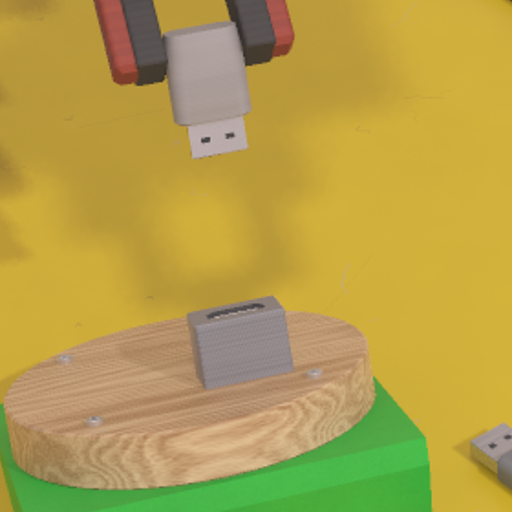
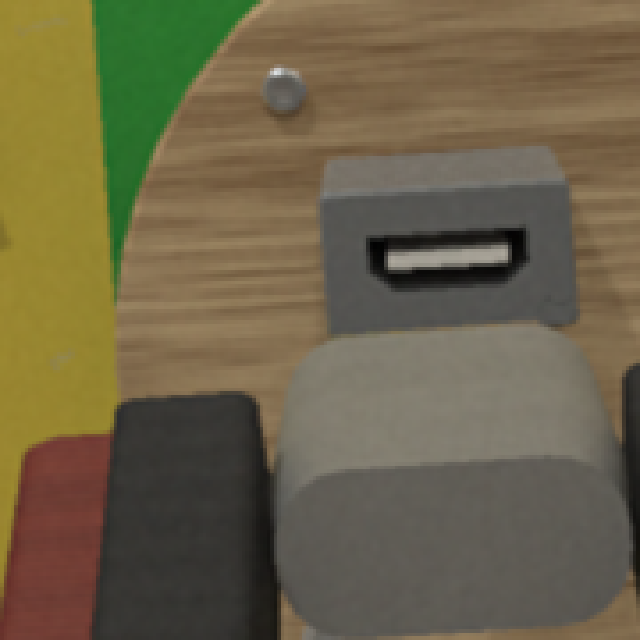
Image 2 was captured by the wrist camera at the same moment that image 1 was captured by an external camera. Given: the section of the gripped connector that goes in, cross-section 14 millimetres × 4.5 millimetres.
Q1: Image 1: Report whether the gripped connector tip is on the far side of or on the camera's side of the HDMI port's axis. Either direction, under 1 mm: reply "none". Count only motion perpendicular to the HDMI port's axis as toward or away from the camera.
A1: Camera's side

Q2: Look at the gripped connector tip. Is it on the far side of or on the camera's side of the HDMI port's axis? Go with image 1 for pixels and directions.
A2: Camera's side
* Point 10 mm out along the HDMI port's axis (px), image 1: (228, 273)
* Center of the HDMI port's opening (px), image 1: (234, 310)
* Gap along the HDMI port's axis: 42.1 mm
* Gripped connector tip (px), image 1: (218, 152)
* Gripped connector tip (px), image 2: (437, 359)
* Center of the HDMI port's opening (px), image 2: (448, 260)
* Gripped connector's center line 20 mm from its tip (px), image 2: (446, 465)
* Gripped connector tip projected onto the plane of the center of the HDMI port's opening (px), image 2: (425, 223)
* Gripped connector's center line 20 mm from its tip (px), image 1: (206, 74)
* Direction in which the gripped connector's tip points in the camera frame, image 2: [0.04, -0.02, 1.00]
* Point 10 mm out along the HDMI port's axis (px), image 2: (451, 288)

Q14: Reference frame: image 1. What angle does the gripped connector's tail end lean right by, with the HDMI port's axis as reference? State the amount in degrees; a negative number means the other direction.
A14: 0

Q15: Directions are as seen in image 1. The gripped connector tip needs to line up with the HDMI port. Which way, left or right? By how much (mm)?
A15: 2.3 mm left

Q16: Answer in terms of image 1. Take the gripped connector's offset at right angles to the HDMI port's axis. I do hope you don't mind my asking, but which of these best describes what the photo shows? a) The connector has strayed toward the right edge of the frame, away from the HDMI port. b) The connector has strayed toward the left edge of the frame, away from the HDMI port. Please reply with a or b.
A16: a
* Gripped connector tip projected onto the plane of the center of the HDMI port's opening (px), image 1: (244, 312)

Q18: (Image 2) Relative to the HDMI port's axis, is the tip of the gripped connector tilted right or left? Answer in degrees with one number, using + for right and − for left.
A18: 0
